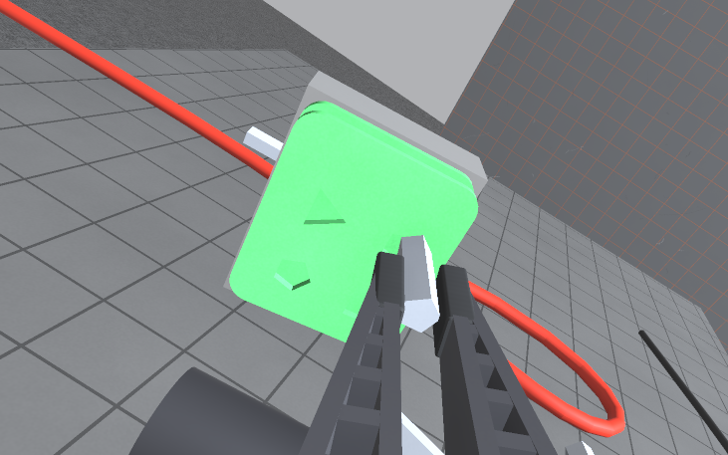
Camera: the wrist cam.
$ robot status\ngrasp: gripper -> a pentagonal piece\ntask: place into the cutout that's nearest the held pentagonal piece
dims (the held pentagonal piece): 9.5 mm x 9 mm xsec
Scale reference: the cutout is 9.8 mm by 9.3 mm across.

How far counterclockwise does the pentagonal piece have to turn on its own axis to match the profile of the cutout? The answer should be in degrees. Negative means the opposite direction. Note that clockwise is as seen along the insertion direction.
-15
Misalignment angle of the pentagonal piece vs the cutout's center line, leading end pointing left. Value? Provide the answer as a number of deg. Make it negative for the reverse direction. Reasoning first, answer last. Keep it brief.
Leading end at (413, 249)
30 mm back along its center line: (419, 311)
If it were straight, that would be at (415, 310)
The difference has a component of 3.6 px right
At about 4.45 px/mm, that's 3.6 / 4.45 = 0.8 mm
Its back end leans asin(0.8 / 30) = 2° that way, so its leading end points left
Answer: 2
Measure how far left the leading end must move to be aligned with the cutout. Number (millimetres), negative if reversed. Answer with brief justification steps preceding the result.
Leading end at (413, 249), cutout at (400, 249)
Gap along the axis ≈ 1.4 mm
Pushed straight in, it lands at (413, 247)
Its miss has a component of 12.8 px right
Scale that way ≈ 3.65 px/mm
Offset = 12.8 / 3.65 = 3.5 mm
Answer: 3.5
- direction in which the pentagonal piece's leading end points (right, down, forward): [-0.02, -0.53, 0.85]
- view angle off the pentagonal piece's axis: 28°
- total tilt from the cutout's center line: 2°
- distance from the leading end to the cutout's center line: 3.6 mm
